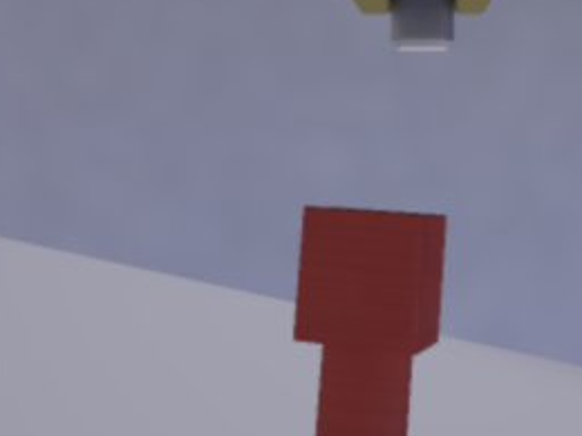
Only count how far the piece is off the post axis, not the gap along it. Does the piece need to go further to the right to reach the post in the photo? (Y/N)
Y

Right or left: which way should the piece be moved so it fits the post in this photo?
right

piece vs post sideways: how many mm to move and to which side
8 mm, right

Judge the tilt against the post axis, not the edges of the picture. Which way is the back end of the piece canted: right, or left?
It's canted left.

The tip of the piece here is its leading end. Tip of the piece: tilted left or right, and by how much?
Right by 4°

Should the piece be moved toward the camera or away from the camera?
away from the camera
